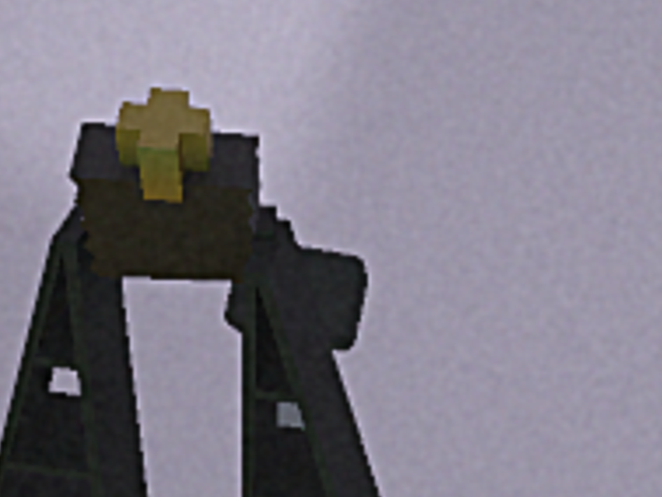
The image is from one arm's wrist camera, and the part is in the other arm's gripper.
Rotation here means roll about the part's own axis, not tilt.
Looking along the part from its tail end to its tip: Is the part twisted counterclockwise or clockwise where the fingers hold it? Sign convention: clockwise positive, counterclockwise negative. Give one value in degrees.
10
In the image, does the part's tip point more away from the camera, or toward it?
Toward
